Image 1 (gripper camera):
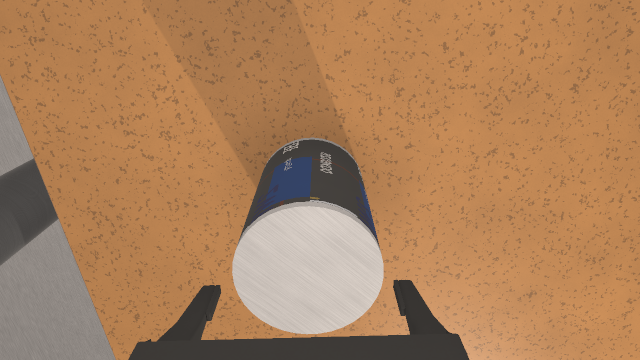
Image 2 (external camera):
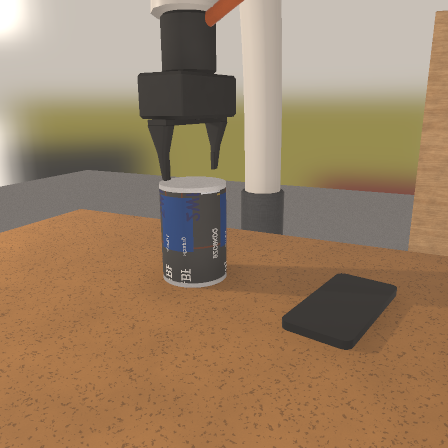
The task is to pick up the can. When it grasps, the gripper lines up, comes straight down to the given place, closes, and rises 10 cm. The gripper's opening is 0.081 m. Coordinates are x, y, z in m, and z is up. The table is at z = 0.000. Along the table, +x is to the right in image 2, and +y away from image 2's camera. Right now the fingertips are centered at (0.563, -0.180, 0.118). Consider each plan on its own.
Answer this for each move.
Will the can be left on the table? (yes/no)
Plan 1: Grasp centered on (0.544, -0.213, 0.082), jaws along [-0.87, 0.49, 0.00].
yes
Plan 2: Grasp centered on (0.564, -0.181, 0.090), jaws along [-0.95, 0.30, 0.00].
no
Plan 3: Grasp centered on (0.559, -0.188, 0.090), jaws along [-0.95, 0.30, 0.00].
no
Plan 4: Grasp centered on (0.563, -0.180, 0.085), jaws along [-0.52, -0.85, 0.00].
no
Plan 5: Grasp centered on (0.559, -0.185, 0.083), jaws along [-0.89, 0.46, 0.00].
no
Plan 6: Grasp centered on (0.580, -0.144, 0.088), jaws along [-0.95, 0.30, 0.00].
yes
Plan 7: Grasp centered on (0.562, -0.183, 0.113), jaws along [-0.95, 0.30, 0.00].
yes
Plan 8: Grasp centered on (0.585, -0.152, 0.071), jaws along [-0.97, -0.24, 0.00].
yes
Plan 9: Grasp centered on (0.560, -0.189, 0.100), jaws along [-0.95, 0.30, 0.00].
no
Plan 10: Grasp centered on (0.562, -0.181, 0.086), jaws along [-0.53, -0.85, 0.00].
no
